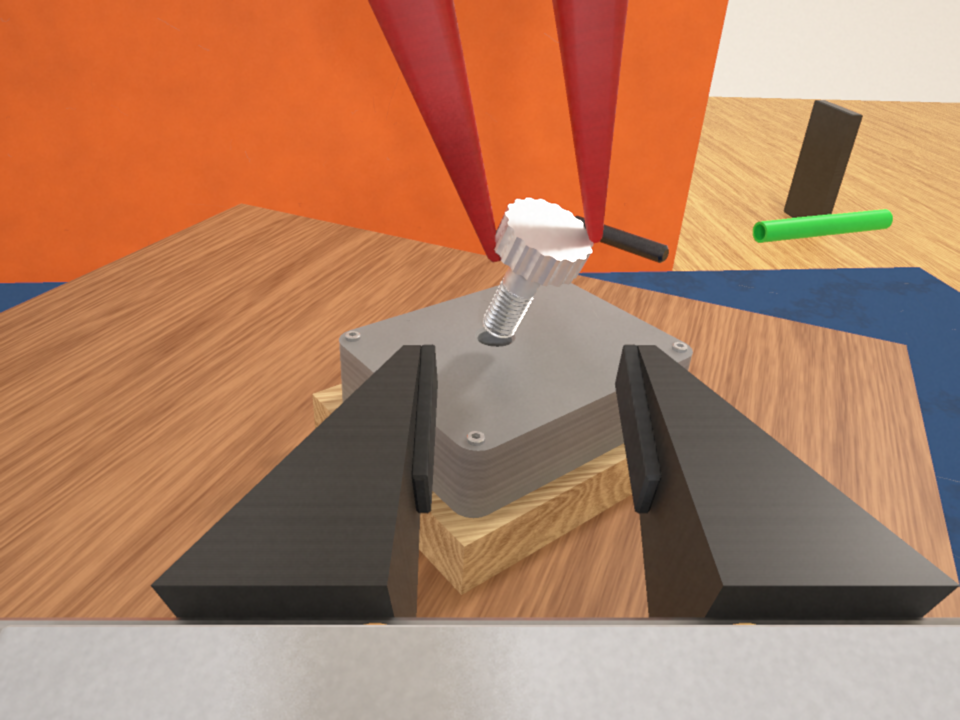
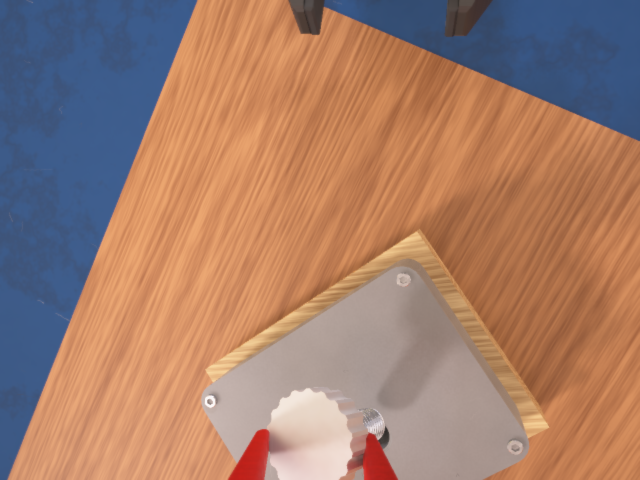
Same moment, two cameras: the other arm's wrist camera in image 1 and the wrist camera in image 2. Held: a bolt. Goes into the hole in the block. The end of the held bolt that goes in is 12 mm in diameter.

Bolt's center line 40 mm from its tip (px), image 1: x=545, y=237
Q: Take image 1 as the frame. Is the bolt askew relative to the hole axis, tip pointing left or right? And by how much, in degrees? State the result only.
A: Left, 17.9°
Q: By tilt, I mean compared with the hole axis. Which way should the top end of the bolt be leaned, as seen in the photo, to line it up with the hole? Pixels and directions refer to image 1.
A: Left
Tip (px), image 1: x=497, y=326
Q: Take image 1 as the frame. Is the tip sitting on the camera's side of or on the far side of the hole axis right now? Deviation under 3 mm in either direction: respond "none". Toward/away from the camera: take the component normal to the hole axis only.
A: Camera's side
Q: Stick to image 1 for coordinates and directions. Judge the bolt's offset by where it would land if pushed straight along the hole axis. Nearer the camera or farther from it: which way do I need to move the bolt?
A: Farther from it.
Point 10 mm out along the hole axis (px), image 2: x=368, y=449
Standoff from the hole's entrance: 9.0 mm
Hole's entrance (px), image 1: x=495, y=336
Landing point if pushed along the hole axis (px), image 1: x=496, y=348
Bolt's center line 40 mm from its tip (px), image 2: x=313, y=439
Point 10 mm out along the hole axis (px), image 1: x=496, y=311
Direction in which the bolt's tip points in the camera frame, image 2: [0.49, 0.20, 0.85]
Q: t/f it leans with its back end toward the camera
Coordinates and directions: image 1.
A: true
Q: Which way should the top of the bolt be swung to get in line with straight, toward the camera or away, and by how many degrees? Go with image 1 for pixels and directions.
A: Away from the camera, 13.9°
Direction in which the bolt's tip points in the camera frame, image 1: [-0.35, 0.65, 0.68]
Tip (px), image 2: x=370, y=424
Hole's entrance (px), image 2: x=372, y=436
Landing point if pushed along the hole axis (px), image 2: x=373, y=414
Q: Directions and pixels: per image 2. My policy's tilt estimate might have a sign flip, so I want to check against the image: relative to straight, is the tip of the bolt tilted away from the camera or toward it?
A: The tip is tilted away from the camera.
